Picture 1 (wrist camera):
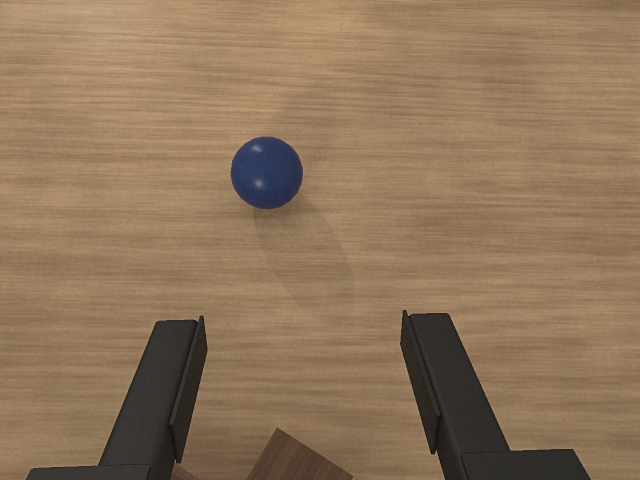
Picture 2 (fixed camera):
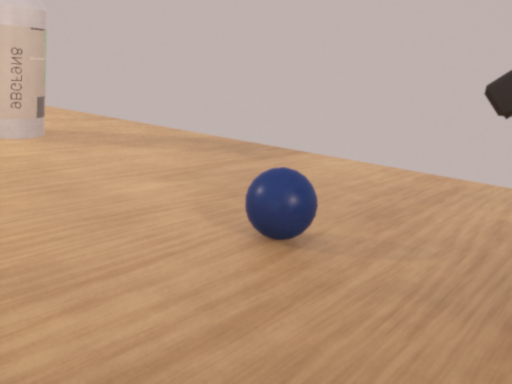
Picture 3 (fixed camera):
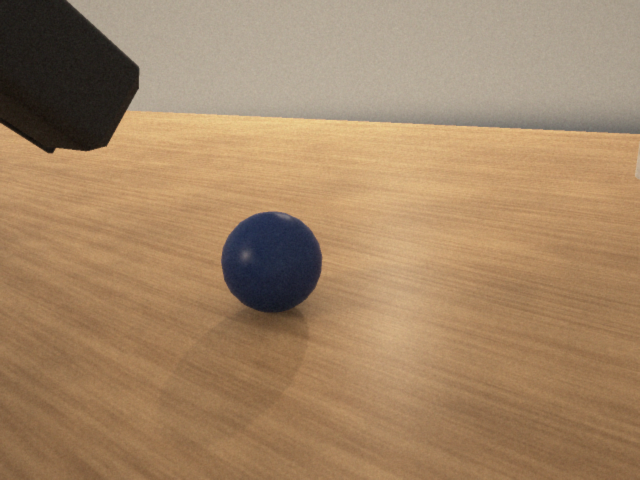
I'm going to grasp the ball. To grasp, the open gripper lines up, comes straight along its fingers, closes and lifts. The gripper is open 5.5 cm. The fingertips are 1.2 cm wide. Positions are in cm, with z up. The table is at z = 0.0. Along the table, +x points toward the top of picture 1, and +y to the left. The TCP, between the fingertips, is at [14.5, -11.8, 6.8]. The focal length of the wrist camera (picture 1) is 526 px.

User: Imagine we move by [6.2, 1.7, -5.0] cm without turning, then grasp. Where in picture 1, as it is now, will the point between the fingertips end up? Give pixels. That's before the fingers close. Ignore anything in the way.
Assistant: [265, 212]

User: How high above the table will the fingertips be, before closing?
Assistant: 1.7 cm

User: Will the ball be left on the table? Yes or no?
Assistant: Yes

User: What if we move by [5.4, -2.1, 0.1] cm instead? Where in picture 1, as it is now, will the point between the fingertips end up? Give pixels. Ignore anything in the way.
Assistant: [372, 164]

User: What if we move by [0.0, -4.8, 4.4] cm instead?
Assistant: [533, 281]

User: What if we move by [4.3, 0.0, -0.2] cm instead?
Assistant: [305, 197]

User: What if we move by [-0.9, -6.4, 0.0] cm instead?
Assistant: [533, 364]

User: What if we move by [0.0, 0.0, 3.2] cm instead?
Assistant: [303, 296]

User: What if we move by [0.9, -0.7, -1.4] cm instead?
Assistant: [328, 312]

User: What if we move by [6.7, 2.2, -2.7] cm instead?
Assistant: [249, 172]

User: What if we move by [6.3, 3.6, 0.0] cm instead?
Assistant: [195, 140]
